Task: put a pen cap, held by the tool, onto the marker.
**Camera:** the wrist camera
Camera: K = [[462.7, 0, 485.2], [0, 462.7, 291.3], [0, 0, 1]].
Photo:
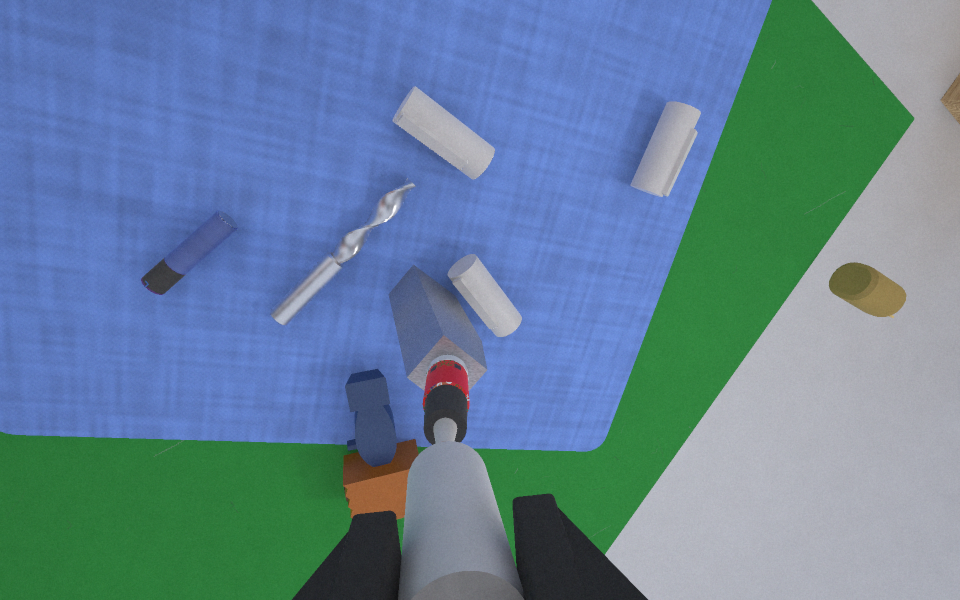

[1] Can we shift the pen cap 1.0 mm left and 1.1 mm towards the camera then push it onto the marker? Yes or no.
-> No. Swing the pen cap's back end 3.4° left and 7.8° away from the camera, pivoting on its leading end. Then make that move, and guide it straight on.
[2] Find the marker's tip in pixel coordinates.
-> [444, 448]
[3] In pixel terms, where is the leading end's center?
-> [447, 479]
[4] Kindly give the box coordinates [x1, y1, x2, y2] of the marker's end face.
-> [436, 441, 452, 455]
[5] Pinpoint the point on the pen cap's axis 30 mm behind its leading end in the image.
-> [457, 567]
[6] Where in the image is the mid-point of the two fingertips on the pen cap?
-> [458, 551]
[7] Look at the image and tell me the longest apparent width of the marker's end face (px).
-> 16 px
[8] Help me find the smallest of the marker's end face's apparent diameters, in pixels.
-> 14 px
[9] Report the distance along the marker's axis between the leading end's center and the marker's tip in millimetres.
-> 11.3 mm
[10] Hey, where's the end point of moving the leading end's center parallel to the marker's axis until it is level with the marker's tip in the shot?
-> [448, 452]
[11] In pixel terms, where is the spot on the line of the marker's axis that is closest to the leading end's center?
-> [443, 475]
